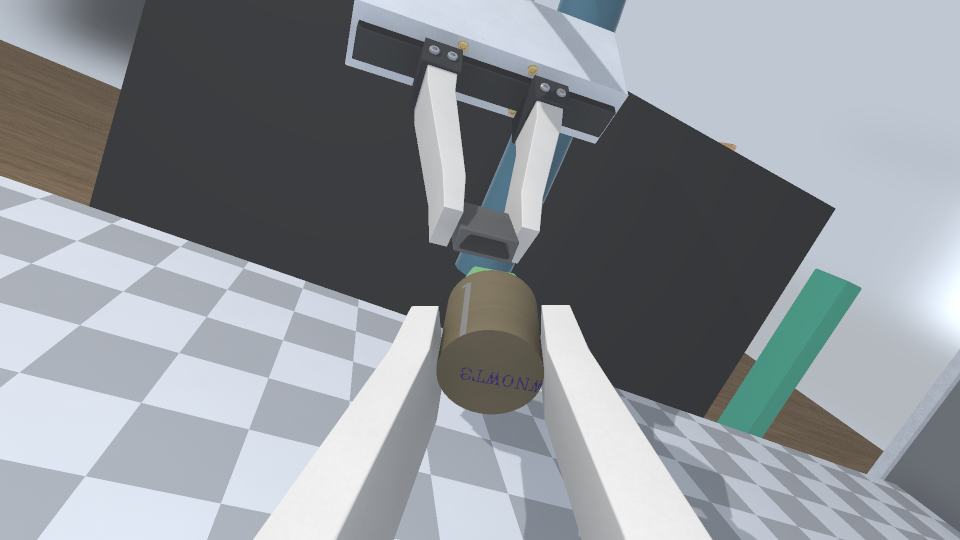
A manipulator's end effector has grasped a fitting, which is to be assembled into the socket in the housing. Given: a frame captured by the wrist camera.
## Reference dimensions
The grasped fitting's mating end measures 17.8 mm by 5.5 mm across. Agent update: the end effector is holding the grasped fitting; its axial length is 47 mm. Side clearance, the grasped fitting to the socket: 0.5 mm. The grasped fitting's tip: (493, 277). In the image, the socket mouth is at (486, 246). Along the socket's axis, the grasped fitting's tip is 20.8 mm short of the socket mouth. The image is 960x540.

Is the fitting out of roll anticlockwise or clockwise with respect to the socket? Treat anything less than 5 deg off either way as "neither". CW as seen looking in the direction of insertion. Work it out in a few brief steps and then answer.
Across its tip, its midline runs from (467, 272) to (519, 281)
Matched to the socket, that would run from (468, 269) to (518, 284)
So it's rolled about 7° anticlockwise
Answer: Anticlockwise

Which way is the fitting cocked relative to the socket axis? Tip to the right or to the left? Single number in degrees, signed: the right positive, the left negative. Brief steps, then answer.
Tip at (493, 277)
30 mm back along its center line: (491, 332)
If it were straight, that would be at (508, 336)
The difference has a component of 15.1 px to the left
At about 3.8 px/mm, that's 15.1 / 3.8 = 4.0 mm
Its rear end leans asin(4.0 / 30) = 8° that way, so its tip points to the right
Answer: 8

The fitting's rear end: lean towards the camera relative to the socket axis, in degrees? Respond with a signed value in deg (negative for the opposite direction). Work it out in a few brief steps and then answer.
Tip at (493, 277)
30 mm back along its center line: (491, 332)
If it were straight, that would be at (508, 336)
The difference has a component of 7.0 px nearer to the camera
At about 2.99 px/mm, that's 7.0 / 2.99 = 2.3 mm
Its rear end leans asin(2.3 / 30) = 4° that way, so its tip points further from the camera
Answer: 4

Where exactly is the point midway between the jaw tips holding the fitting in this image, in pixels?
(490, 340)

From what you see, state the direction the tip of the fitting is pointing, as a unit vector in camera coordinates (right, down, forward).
[0.04, -0.47, 0.88]

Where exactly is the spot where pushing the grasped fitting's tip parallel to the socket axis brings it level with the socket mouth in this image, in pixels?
(485, 246)

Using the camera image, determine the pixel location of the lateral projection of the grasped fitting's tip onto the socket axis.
(494, 277)
